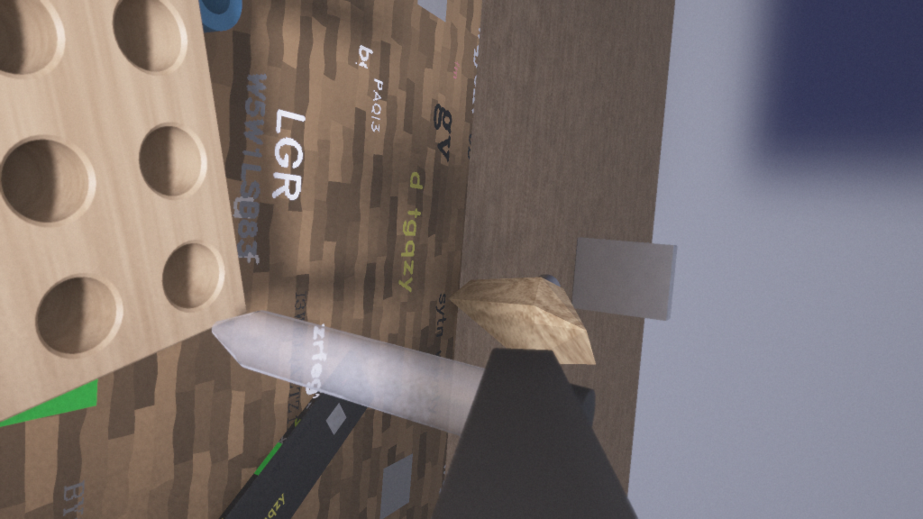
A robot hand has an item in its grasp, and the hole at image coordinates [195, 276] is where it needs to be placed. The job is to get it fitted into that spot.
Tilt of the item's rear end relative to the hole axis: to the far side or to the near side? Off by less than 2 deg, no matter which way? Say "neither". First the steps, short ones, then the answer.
Tip at (217, 328)
50 mm back along its center line: (379, 375)
If it were straight, that would be at (373, 361)
The difference has a component of 10.3 px to the far side
At about 2.53 px/mm, that's 10.3 / 2.53 = 4.1 mm
Its rear end leans asin(4.1 / 50) = 5° that way, so its tip points to the near side
Answer: far side
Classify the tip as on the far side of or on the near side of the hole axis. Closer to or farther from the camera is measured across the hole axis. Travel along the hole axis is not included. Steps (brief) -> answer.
Tip at (217, 328), hole at (195, 276)
Gap along the axis ≈ 14.5 mm
Pushed straight in, it lands at (180, 320)
Its miss has a component of 3.9 px to the near side
Scale that way ≈ 3.09 px/mm
Offset = 3.9 / 3.09 = 1.3 mm
Answer: near side
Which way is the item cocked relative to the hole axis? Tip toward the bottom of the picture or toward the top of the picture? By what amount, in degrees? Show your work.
Tip at (217, 328)
50 mm back along its center line: (379, 375)
If it were straight, that would be at (373, 361)
The difference has a component of 13.2 px toward the bottom of the picture
At about 4.53 px/mm, that's 13.2 / 4.53 = 2.9 mm
Its rear end leans asin(2.9 / 50) = 3° that way, so its tip points toward the top of the picture
Answer: 3 deg up
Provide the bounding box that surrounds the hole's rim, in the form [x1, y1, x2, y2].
[165, 243, 221, 308]
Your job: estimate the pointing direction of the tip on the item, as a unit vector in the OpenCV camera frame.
[-0.90, -0.17, 0.41]
